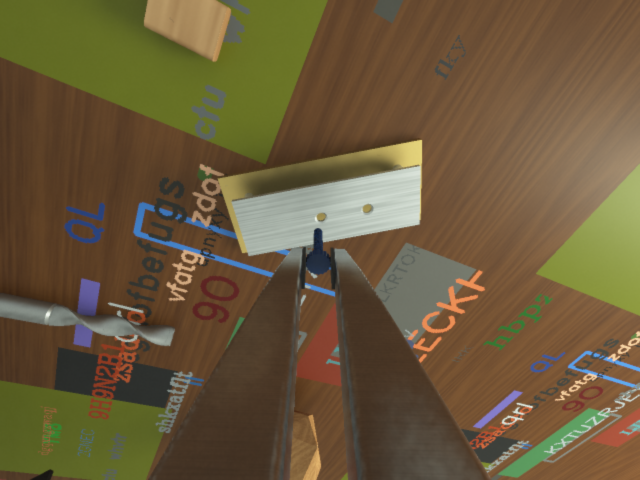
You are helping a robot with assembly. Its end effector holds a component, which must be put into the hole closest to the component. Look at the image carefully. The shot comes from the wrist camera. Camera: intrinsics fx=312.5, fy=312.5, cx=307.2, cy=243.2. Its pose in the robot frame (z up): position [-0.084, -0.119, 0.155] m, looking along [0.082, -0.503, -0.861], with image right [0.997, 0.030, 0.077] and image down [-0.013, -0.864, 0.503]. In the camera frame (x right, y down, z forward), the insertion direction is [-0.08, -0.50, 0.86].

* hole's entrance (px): [321, 218]
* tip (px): [318, 231]
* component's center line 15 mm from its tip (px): [318, 248]
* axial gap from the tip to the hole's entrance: 11.6 mm
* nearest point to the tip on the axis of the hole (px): [324, 229]
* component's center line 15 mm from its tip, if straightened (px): [321, 248]
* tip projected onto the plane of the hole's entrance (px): [315, 220]
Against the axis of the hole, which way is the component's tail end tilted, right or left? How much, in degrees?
5.8 degrees left
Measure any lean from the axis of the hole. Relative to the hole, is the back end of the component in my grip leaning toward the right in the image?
No
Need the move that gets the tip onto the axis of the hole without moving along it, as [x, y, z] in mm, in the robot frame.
[2.7, 1.2, 0.0]
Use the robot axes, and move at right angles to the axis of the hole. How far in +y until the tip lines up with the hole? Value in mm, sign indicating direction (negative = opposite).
1.2
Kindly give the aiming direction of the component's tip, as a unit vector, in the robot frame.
[0.10, 0.00, -0.99]
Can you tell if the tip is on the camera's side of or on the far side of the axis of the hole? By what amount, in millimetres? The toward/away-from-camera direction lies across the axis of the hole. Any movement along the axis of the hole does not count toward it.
0.4 mm to the far side
